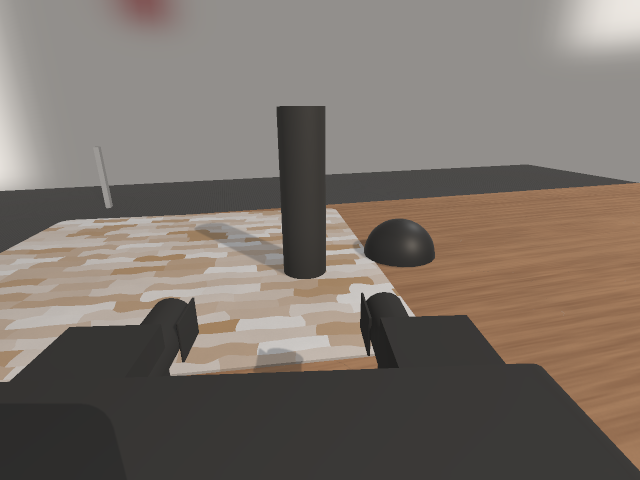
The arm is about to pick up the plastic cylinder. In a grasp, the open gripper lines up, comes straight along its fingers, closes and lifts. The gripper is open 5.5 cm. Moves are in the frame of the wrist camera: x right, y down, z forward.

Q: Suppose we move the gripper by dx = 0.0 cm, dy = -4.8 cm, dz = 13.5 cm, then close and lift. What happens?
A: It's held firmly, and lifts cleanly.
